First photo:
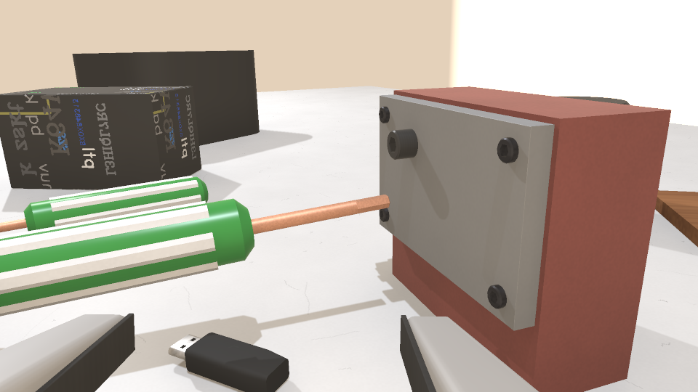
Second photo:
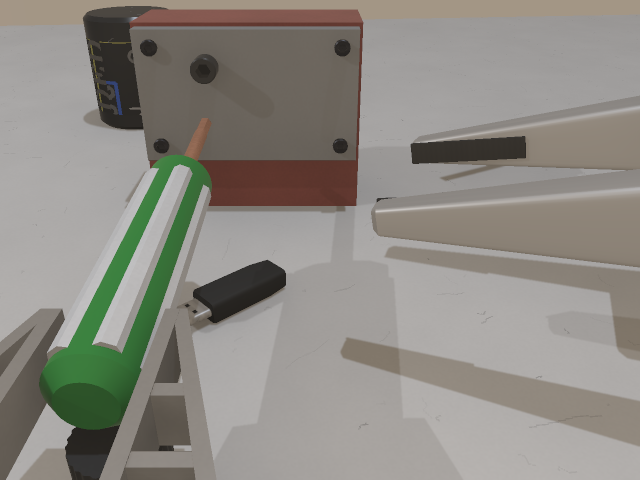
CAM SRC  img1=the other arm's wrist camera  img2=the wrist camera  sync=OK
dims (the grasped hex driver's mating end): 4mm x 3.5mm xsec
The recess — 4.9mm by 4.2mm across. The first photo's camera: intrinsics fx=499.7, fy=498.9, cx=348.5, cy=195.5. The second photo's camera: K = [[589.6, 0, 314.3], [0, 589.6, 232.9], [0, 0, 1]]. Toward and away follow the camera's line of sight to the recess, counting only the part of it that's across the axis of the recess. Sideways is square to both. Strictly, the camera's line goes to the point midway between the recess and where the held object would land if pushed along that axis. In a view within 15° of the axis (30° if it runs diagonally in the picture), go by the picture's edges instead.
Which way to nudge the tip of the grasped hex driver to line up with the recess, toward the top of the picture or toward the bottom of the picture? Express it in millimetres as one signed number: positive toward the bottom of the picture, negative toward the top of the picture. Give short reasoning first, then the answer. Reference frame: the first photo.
Tip at (387, 200), recess at (392, 145)
Gap along the axis ≈ 1.3 mm
Pushed straight in, it lands at (391, 200)
Its miss has a component of 54.8 px toward the bottom of the picture
Scale that way ≈ 3.52 px/mm
Offset = 54.8 / 3.52 = 15.6 mm
=> -15.6
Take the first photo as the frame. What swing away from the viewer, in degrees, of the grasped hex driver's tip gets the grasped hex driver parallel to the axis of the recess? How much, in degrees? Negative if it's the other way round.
+1
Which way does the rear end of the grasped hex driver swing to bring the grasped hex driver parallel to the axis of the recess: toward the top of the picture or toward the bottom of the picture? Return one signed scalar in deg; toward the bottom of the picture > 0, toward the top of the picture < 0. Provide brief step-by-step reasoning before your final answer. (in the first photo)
Tip at (387, 200)
50 mm back along its center line: (210, 234)
If it were straight, that would be at (209, 223)
The difference has a component of 11.7 px toward the bottom of the picture
At about 3.88 px/mm, that's 11.7 / 3.88 = 3.0 mm
Its rear end leans asin(3.0 / 50) = 3° that way, so its tip points toward the top of the picture
=> -3
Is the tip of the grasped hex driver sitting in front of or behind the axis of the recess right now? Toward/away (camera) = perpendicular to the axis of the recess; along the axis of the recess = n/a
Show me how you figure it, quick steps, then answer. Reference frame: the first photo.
The first photo: tip at (387, 200), recess at (392, 145)
The second photo: tip at (205, 122), recess at (202, 71)
Let g be the gap along the axis, d the offset away from the first photo's camera, and s the offset downward in the first photo
s ≈ 15.6 mm
In the first photo it looks 2.7 mm out along the axis: 0.91 g + 0.41 d - 0.02 s = 2.7
In the second photo it looks 12.7 mm out along the axis: 0.29 g + 0.78 d + 0.56 s = 12.7
Solving: g = 1.2 mm, d = 4.6 mm
=> Behind
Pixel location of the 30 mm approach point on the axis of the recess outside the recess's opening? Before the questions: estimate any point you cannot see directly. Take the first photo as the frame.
(287, 154)
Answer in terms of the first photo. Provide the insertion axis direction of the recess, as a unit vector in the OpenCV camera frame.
[0.94, -0.11, 0.32]
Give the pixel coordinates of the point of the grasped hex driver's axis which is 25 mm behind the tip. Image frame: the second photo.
(192, 155)
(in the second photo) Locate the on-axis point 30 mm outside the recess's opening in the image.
(184, 97)
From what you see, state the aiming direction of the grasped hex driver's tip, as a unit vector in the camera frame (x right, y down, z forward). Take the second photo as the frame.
[0.00, -0.53, 0.85]
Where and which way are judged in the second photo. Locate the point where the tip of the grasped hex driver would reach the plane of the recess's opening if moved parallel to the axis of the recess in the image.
(206, 121)
